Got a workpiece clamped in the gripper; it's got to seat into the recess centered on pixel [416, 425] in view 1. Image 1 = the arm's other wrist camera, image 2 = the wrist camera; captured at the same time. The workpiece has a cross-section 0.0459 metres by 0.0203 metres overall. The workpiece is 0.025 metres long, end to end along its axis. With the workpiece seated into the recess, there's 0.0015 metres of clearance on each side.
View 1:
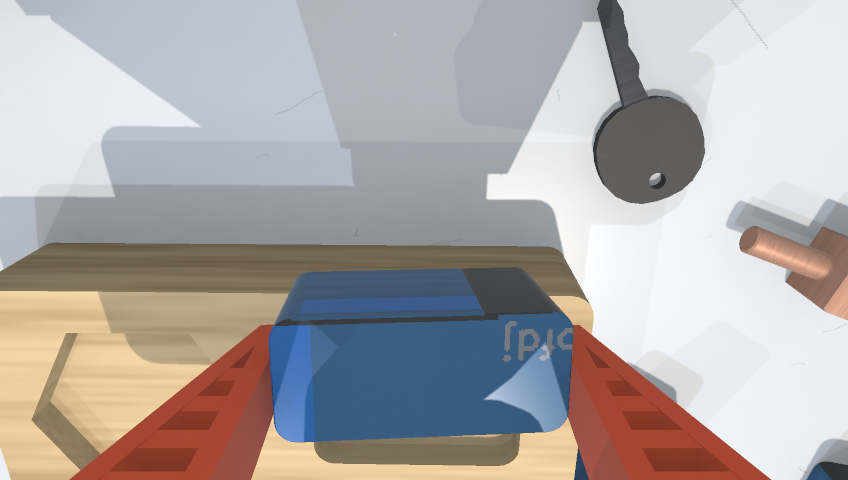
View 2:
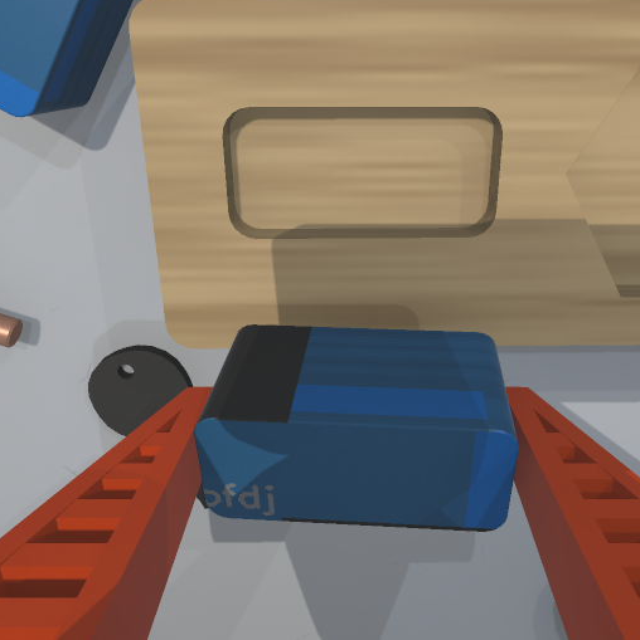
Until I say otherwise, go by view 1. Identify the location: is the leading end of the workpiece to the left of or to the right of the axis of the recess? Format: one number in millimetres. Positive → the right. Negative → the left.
-1.6
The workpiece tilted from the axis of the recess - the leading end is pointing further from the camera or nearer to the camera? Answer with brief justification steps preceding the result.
If it were straight, the workpiece would be seen about 29° from end-on
It's seen about 21° from end-on
Its tail end leans 29 - 21 = 8° nearer to the camera, so its leading end points further from the camera
Answer: further
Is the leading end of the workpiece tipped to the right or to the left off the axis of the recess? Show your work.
Leading end at [414, 319]
20 mm back along its center line: [421, 363]
If it were straight, that would be at [410, 378]
The difference has a component of 10.3 px to the right
At about 6.16 px/mm, that's 10.3 / 6.16 = 1.7 mm
Its tail end leans asin(1.7 / 20) = 5° that way, so its leading end points to the left
Answer: left
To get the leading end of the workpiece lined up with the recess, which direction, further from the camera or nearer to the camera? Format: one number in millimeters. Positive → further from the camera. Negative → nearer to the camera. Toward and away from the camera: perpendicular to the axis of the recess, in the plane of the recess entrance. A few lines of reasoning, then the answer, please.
Leading end at [414, 319], recess at [416, 425]
Gap along the axis ≈ 11.2 mm
Pushed straight in, it lands at [415, 293]
Its miss has a component of 131.1 px nearer to the camera
Scale that way ≈ 3.83 px/mm
Offset = 131.1 / 3.83 = 34.2 mm
Answer: 34.2
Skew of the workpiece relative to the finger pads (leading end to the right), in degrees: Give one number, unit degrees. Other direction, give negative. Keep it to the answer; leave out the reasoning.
-4
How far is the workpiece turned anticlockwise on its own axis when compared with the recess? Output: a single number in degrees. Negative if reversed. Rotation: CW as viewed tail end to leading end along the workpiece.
0
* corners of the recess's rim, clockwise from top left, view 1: [308, 382], [524, 384], [517, 466], [315, 463]
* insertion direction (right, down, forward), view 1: [0.02, -0.36, 0.93]
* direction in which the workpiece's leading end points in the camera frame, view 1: [-0.07, -0.23, 0.97]
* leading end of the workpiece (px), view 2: [364, 374]
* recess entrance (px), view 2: [363, 175]
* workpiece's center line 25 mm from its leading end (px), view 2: [354, 476]
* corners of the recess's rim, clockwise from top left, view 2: [220, 107], [505, 106], [494, 237], [230, 239]
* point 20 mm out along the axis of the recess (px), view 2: [366, 198]
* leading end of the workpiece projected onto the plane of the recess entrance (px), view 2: [362, 348]
